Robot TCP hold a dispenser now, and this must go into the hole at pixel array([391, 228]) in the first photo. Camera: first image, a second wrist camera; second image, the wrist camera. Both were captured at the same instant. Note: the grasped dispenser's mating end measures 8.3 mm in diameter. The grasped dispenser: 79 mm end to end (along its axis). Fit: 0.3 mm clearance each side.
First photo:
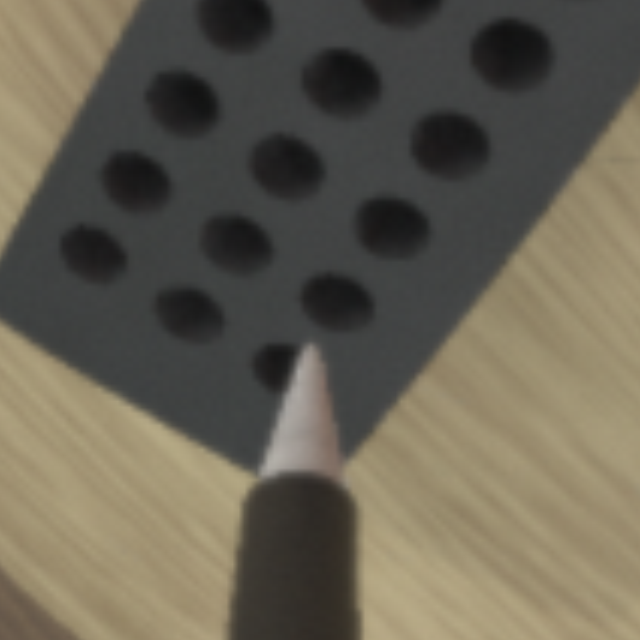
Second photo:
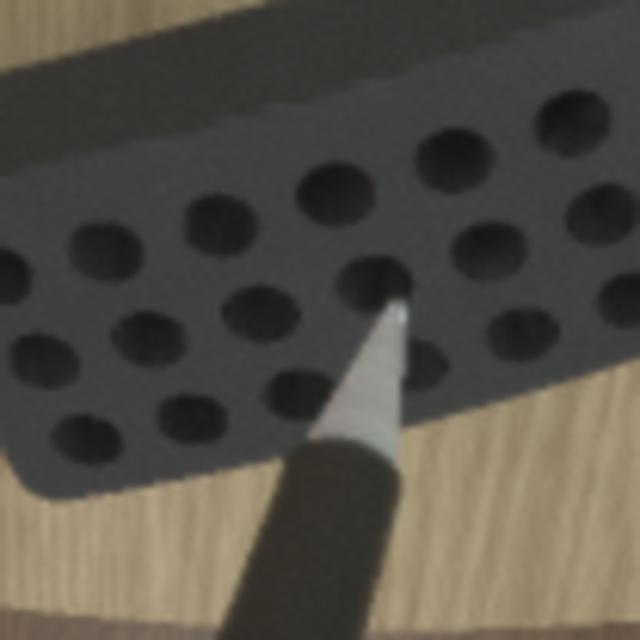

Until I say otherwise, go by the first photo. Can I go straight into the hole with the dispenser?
No. Tilt the dispenser's back end 9° to the left and 10° away from the viewer, pivoting on its tip. Shift the dispenser 2.9 mm to the right and 4.0 mm toward the viewer. Then push it straight in.
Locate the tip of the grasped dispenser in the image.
(311, 352)
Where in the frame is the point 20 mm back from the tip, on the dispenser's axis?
(304, 461)
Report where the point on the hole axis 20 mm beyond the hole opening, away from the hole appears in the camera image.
(351, 330)
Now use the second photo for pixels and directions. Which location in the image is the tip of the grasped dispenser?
(396, 308)
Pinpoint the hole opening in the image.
(336, 195)
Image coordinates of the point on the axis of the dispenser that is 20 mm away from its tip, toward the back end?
(360, 425)
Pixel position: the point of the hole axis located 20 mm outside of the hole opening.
(345, 299)
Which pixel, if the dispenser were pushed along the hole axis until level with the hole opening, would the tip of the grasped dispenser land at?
(381, 199)
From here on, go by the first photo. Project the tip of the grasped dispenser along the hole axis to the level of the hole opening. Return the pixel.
(356, 245)
